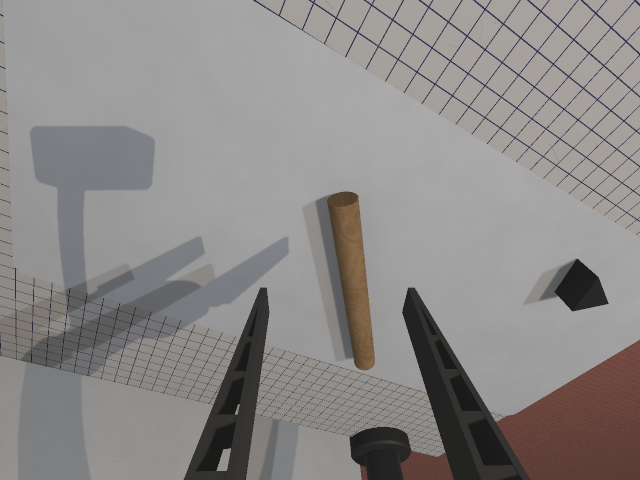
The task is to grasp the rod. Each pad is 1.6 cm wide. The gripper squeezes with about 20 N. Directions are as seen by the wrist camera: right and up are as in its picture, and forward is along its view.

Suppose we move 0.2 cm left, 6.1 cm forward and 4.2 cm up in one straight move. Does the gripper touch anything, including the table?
No.

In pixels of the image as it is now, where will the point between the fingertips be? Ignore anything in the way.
(329, 218)
